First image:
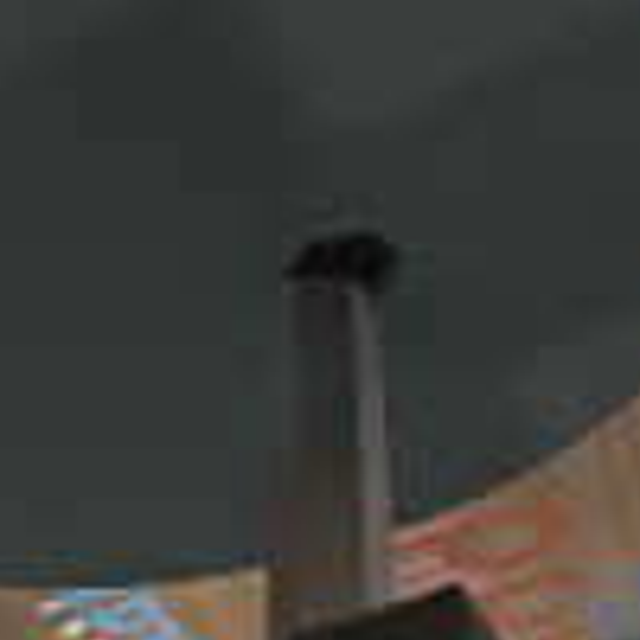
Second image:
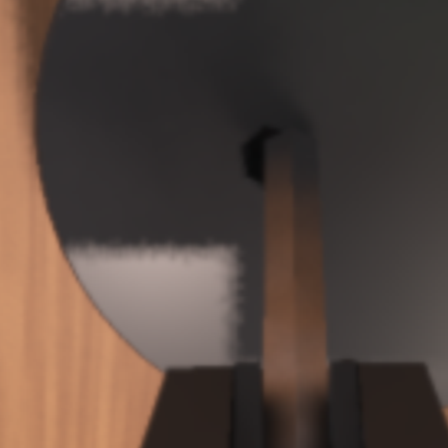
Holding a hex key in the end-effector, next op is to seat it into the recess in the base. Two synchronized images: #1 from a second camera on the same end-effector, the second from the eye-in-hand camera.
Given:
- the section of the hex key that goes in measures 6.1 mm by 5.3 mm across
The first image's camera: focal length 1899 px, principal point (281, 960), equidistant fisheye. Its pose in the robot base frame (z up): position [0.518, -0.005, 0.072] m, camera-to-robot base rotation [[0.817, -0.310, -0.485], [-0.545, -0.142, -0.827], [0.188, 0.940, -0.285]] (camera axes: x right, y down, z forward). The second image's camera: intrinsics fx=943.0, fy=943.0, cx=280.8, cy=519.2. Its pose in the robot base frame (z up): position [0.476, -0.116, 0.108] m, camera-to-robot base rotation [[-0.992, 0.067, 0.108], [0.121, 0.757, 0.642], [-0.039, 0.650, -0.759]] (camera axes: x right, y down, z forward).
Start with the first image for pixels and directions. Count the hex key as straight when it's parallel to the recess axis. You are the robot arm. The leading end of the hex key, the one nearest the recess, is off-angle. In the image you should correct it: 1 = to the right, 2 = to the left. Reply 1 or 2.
2
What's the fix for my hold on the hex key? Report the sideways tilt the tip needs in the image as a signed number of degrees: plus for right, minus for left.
-7°
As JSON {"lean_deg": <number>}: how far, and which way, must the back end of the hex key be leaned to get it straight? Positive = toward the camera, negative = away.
{"lean_deg": -16}
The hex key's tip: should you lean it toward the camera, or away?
toward
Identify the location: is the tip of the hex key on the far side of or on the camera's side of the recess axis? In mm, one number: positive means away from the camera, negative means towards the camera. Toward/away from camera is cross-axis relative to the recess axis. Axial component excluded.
+2
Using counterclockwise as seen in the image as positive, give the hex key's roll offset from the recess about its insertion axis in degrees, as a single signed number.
-6
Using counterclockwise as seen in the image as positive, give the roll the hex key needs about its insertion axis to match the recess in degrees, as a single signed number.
6
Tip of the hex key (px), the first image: (321, 311)
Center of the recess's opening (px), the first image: (344, 271)
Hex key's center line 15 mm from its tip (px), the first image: (328, 501)
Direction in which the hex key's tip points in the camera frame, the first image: [-0.01, -0.85, 0.52]
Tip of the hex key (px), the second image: (291, 151)
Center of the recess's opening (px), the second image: (270, 160)
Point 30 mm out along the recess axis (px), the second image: (252, 296)
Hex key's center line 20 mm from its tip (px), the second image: (294, 294)
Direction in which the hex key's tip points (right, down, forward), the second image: [-0.01, -0.85, 0.52]
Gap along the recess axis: 1 mm
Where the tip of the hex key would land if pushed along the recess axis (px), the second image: (292, 147)
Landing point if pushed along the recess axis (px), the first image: (318, 298)
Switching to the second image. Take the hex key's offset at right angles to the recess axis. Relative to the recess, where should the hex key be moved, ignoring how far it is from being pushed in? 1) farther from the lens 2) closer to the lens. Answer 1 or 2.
1
